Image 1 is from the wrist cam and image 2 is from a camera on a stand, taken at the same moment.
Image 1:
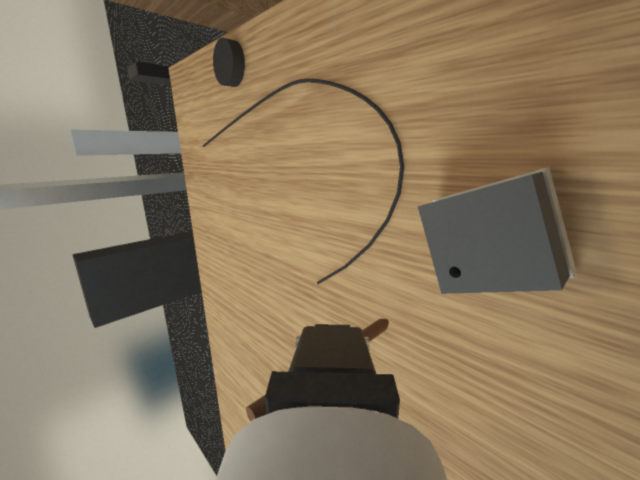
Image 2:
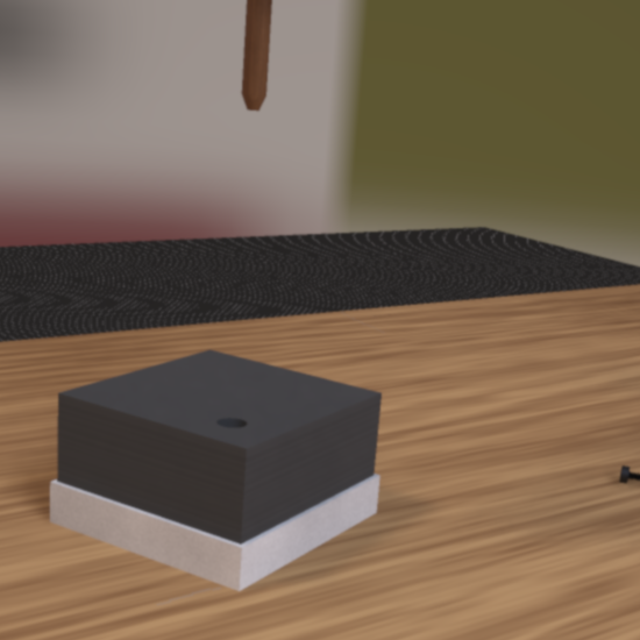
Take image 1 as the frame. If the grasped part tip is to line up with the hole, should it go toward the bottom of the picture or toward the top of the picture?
Up
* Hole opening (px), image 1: (454, 272)
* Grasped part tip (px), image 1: (386, 321)
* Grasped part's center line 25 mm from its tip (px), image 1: (351, 345)
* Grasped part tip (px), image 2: (253, 110)
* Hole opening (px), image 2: (232, 422)
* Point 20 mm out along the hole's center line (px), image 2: (236, 346)
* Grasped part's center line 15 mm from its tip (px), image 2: (257, 43)
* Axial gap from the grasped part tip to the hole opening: 77.1 mm
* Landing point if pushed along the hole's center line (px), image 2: (235, 423)
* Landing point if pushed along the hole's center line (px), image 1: (455, 273)
